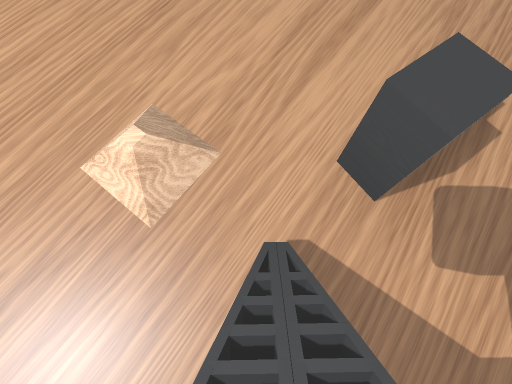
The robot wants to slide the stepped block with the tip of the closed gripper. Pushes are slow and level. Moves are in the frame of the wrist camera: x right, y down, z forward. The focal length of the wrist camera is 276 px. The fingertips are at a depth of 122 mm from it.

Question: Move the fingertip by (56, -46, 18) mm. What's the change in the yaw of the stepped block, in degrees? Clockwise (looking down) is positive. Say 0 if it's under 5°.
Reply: 0

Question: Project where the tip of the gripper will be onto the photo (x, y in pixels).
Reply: (381, 155)

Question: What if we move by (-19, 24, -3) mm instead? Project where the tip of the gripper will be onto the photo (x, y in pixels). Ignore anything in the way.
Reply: (232, 311)

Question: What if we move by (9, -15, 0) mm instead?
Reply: (294, 221)
